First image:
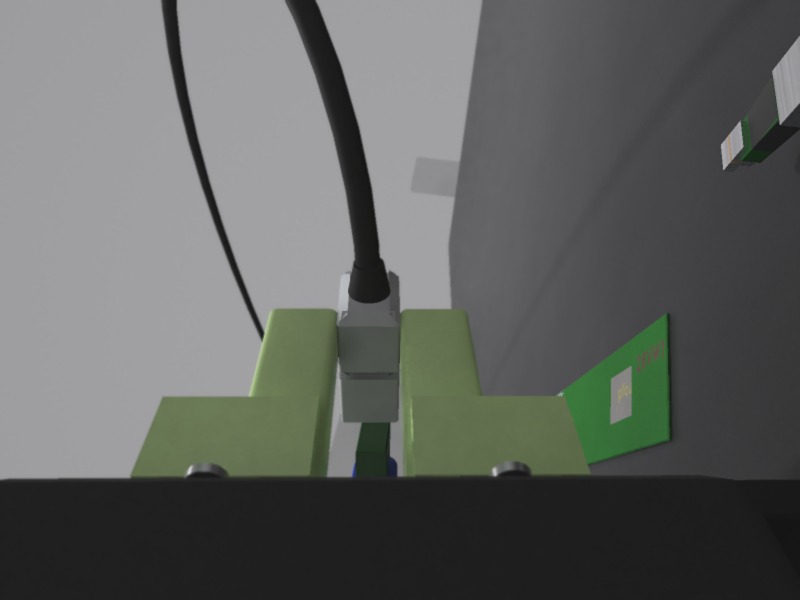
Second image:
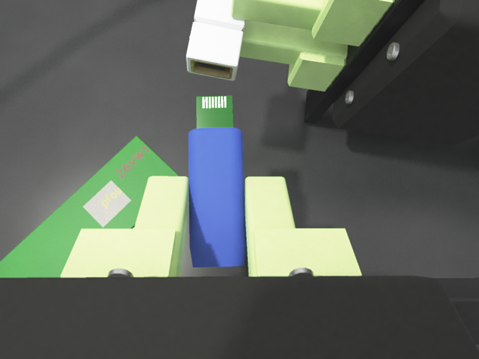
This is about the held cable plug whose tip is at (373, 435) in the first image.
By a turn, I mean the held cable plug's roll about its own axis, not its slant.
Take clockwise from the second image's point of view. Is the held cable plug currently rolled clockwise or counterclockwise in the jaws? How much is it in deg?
2 deg counterclockwise
